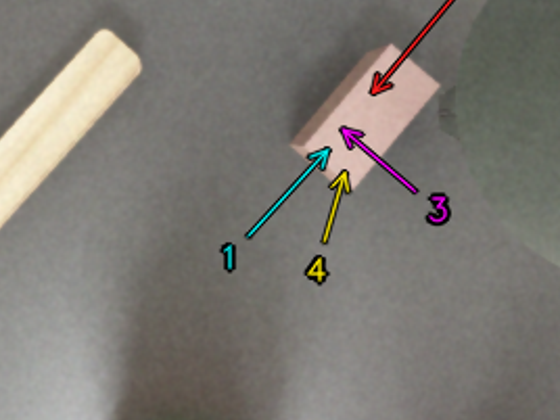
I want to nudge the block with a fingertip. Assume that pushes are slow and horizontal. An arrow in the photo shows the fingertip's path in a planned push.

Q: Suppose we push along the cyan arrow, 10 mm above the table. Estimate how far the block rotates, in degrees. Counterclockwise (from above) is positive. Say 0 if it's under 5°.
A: 0
